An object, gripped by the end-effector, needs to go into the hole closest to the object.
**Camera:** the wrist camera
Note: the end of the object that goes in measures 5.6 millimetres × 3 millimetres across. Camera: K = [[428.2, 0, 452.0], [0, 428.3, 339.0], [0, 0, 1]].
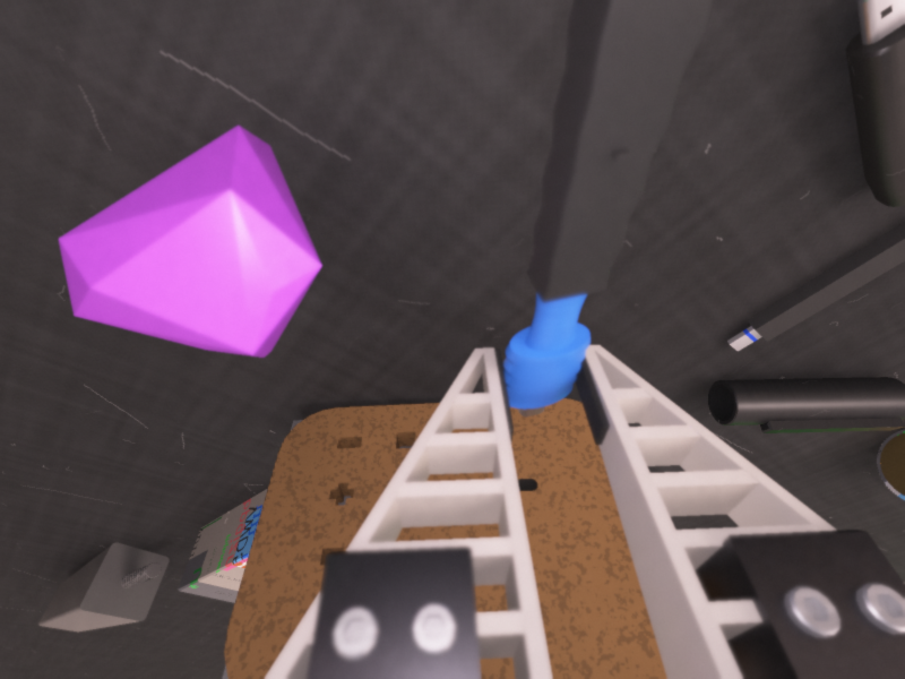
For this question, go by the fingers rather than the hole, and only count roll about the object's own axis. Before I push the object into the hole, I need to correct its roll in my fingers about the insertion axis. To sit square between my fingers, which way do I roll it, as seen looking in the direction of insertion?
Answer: Clockwise

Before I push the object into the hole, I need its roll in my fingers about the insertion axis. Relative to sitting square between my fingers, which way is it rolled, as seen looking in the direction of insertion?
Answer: Counterclockwise

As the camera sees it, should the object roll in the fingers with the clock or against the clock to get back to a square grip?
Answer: with the clock

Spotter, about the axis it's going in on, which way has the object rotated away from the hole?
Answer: Counterclockwise

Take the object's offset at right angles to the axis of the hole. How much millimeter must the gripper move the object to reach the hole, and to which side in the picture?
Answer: 2.0 mm to the right

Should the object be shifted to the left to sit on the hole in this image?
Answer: No

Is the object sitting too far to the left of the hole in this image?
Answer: Yes

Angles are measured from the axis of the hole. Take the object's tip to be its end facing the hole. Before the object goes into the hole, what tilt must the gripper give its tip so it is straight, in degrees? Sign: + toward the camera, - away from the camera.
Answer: +8°

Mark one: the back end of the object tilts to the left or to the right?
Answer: right

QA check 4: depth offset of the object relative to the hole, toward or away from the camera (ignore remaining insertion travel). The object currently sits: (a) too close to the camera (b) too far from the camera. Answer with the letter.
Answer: b

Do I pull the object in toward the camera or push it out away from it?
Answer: Pull it in toward the camera, 3.1 mm.

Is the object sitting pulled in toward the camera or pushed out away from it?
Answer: Pushed out away from the camera, 3.1 mm.
